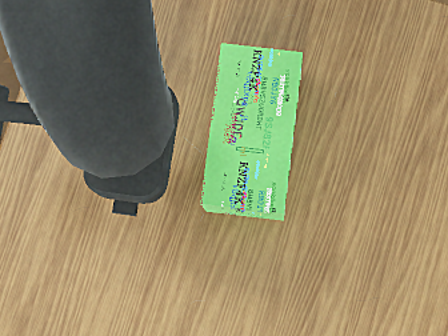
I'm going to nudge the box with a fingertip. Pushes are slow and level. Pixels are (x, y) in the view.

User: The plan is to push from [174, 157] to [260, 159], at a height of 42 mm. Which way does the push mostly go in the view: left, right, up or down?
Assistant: right

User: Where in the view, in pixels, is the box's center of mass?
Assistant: [253, 134]

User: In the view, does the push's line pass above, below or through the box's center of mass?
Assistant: Below it

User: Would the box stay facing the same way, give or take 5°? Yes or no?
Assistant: No
